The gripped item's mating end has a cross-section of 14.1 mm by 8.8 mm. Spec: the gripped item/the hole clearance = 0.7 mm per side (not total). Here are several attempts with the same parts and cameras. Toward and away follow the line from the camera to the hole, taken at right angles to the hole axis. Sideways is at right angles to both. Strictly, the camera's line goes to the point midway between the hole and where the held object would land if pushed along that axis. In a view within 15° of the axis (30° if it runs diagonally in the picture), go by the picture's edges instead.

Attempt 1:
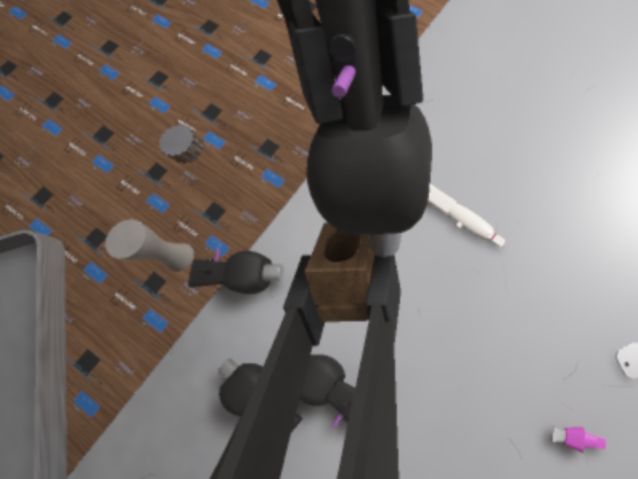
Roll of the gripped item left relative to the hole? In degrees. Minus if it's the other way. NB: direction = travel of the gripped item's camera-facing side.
0
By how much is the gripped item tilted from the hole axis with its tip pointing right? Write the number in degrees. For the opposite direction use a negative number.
0

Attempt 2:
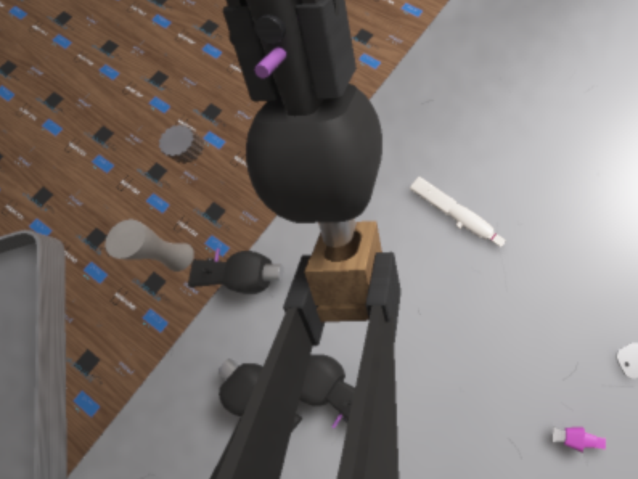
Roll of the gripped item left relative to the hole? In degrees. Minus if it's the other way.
0
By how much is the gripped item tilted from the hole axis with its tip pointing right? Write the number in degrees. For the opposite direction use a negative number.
0

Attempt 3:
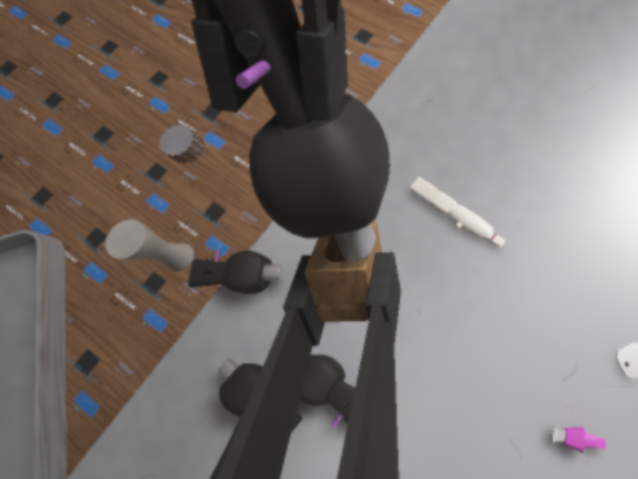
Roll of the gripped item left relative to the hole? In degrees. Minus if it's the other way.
1
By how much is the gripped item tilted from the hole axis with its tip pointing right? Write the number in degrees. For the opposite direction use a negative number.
9

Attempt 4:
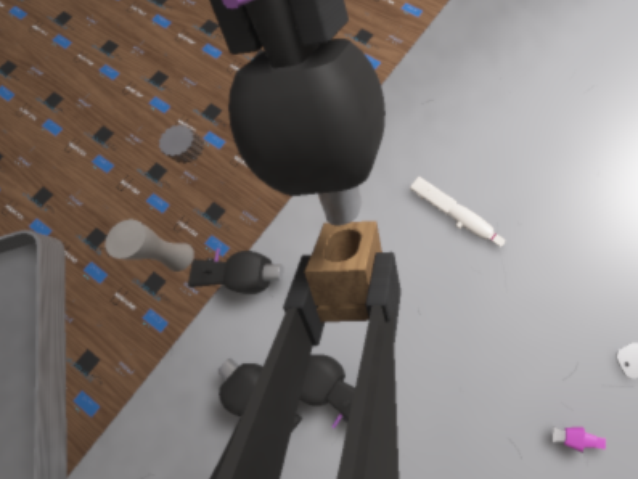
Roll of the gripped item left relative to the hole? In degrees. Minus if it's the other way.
0
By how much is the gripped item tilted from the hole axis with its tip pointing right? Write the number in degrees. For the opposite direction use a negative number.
4

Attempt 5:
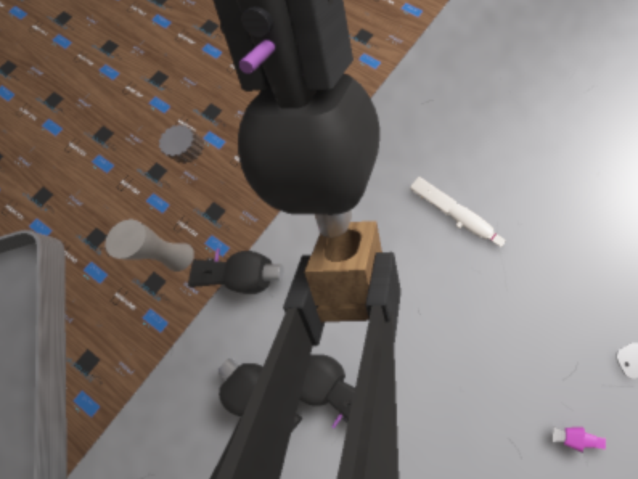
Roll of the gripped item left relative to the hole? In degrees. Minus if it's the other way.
3
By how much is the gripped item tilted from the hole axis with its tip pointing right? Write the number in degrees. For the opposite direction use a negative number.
1

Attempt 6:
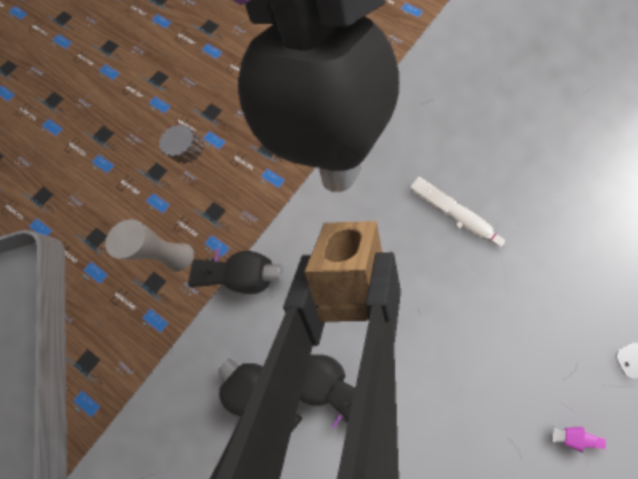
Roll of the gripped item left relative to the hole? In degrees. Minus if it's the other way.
15
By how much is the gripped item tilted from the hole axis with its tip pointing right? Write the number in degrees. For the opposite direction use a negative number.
-1

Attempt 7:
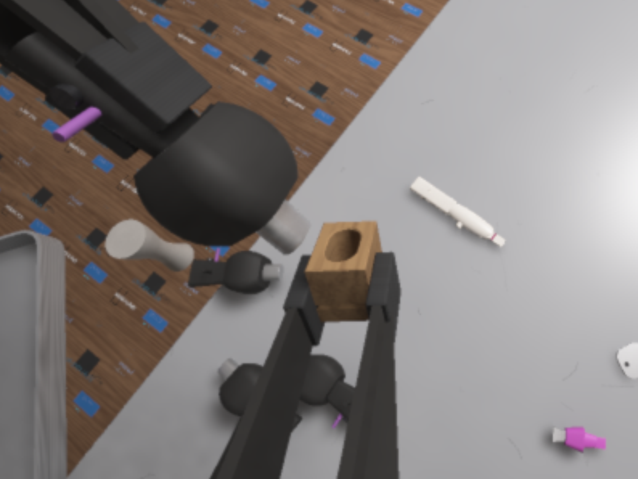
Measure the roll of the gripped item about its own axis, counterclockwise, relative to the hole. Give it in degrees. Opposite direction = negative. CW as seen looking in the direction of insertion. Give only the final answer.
-7
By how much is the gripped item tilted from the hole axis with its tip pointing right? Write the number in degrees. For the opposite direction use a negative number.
30

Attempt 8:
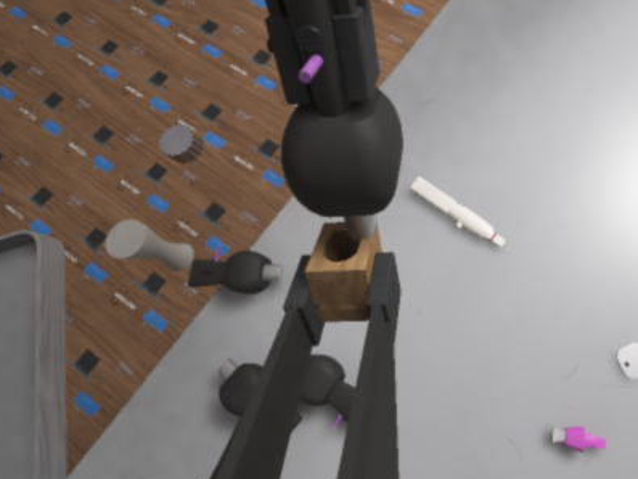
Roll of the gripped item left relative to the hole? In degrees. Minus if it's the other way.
-1
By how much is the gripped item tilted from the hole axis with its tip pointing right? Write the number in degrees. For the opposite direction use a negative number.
0
